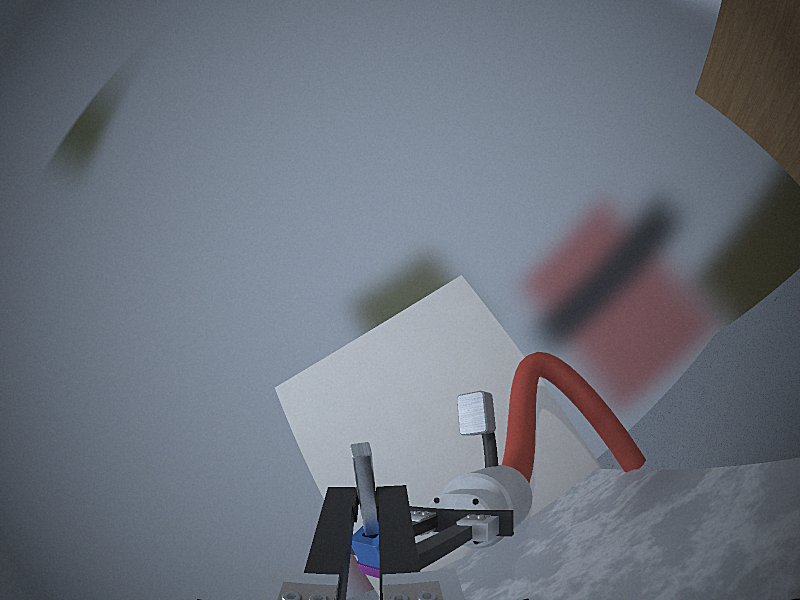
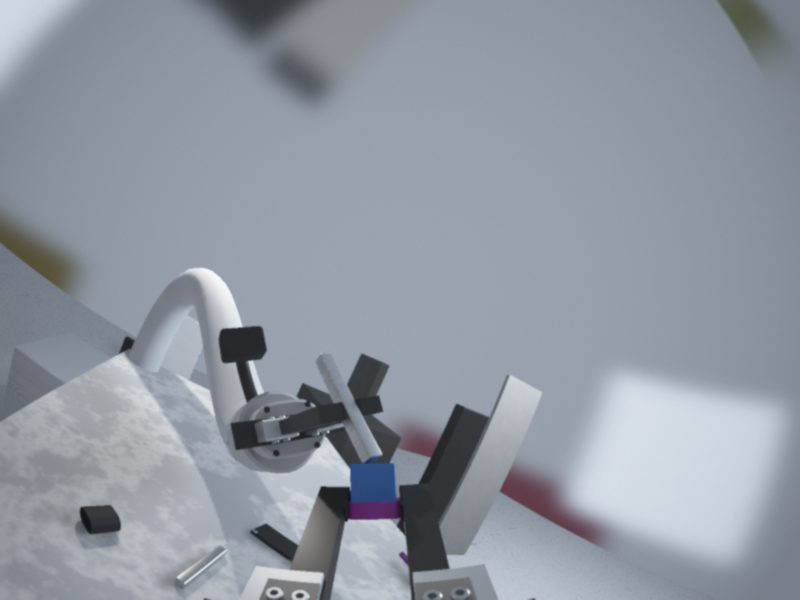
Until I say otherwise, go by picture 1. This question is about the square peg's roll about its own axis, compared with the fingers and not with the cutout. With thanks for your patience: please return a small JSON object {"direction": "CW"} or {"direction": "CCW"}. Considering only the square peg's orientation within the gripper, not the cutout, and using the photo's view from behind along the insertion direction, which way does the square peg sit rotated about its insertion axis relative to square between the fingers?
{"direction": "CCW"}

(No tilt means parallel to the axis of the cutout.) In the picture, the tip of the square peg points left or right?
left

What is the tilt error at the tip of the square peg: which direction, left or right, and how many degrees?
Left, 7.3°

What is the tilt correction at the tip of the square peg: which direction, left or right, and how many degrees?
Right, 7.3°

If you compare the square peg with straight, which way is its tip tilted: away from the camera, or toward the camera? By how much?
Away from the camera, 26.1 degrees
